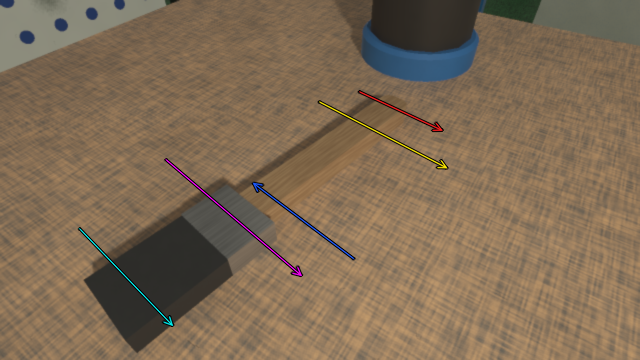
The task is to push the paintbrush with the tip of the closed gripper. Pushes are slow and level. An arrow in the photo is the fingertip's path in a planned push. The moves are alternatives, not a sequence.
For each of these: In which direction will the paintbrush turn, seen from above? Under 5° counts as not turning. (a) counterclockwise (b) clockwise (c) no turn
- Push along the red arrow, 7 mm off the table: b
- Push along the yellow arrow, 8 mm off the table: b
